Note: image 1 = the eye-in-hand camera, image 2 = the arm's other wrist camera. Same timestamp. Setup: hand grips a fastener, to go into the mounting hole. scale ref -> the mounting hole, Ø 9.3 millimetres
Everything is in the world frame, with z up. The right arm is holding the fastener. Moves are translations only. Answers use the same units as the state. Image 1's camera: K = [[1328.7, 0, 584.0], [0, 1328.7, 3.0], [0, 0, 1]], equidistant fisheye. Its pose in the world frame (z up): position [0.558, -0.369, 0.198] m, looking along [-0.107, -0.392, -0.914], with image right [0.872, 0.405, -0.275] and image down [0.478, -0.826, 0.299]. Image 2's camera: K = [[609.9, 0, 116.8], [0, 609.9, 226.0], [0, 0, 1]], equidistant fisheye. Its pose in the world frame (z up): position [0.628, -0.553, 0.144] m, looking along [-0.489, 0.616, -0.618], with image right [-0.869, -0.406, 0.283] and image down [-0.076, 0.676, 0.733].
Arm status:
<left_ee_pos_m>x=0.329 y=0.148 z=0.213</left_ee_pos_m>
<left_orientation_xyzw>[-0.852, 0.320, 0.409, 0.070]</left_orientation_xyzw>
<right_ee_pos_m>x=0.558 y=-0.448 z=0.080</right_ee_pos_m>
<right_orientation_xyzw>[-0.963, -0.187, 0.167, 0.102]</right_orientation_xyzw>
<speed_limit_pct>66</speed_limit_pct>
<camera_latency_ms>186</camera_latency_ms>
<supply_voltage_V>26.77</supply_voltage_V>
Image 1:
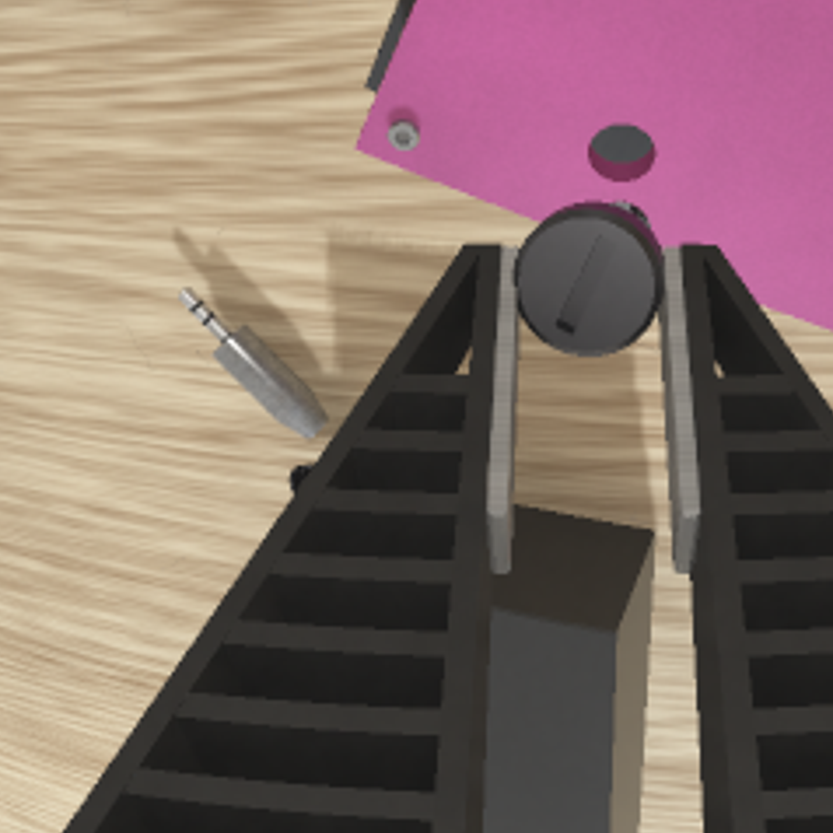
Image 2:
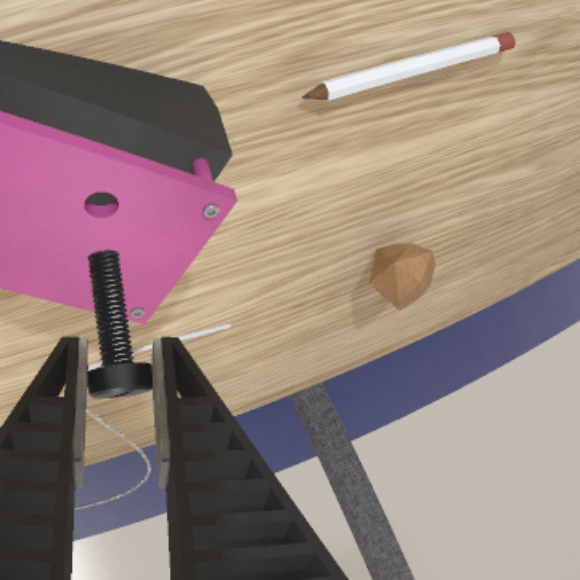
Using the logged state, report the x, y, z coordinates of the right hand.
x=0.558 y=-0.448 z=0.080
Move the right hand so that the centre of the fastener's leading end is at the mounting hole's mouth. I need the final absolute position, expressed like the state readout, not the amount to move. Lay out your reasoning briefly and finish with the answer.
Now at x=0.558 y=-0.448 z=0.080
Move by x=-0.005 y=0.000 z=-0.018
x: 0.558 - 0.005 = 0.553
y: -0.448 + 0.000 = -0.448
z: 0.080 - 0.018 = 0.062
So: x=0.553 y=-0.448 z=0.062
